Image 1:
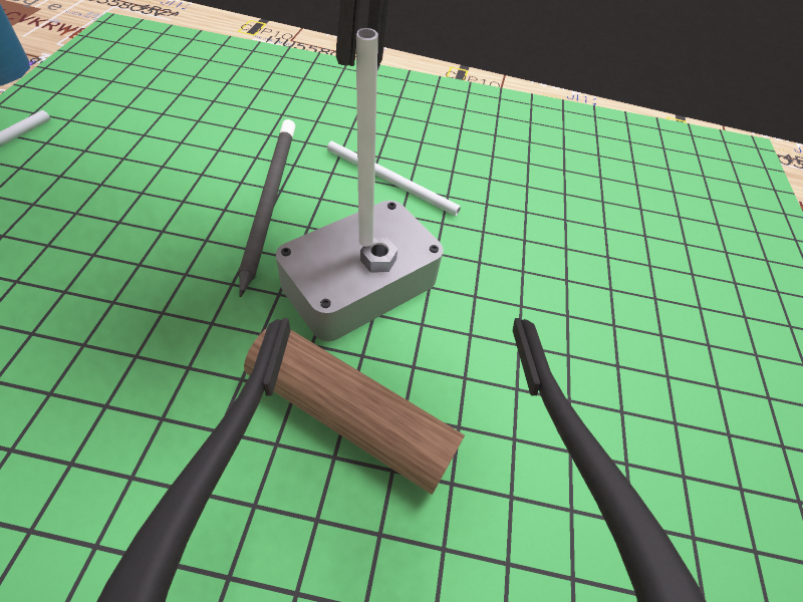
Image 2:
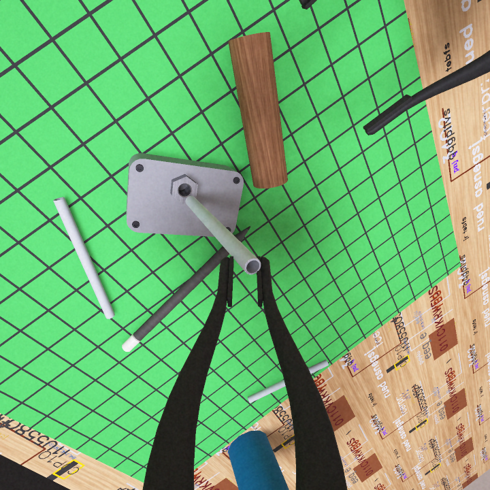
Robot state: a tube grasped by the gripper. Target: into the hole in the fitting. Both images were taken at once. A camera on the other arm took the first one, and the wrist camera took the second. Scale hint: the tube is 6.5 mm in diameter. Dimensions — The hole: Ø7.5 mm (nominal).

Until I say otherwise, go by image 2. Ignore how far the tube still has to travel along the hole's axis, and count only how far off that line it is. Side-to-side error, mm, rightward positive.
3 mm
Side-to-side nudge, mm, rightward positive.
-3 mm
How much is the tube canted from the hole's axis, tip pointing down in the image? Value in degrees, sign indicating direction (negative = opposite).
1
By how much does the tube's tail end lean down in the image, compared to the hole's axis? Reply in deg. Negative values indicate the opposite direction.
-1
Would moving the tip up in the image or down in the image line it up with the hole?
Up
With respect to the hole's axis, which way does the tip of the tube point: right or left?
Left
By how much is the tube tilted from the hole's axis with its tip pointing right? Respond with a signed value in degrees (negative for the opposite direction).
-3
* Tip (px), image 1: (366, 240)
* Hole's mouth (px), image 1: (379, 249)
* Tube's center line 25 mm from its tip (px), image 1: (366, 200)
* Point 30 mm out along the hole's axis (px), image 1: (383, 199)
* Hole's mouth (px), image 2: (184, 190)
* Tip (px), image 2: (190, 201)
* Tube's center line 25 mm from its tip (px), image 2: (202, 212)
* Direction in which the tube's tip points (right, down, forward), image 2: [-0.38, -0.37, 0.85]
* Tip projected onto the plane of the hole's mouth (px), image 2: (189, 199)
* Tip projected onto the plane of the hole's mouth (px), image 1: (365, 245)
